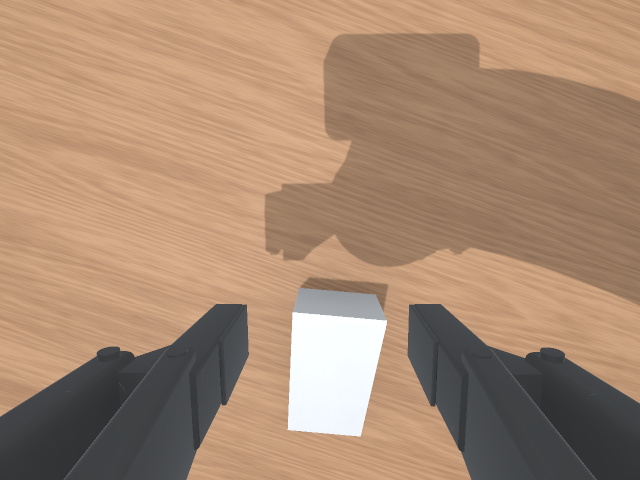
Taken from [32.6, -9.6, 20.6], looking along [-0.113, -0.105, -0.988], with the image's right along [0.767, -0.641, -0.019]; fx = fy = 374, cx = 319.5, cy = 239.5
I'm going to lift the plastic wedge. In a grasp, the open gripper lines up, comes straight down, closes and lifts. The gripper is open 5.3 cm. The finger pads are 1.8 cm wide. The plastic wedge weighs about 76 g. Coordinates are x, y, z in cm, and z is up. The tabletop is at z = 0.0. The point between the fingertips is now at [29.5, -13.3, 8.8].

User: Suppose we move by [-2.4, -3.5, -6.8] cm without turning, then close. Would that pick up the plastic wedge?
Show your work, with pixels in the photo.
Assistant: Open fingertips: [284, 354] and [385, 355]
Their height above the table: 2.0 cm
Way in: clear.
The fingers overlap it by 1.4 cm from their tips.
Width at the pads: 4.4 cm
Once gripped, the pads press on it about 5° from head-on.
Weight: about 76 g
Center of mass: [332, 353], 0.3 cm horizontally from the middle of where it's gripped
The pads can hold that.
Answer: Yes.
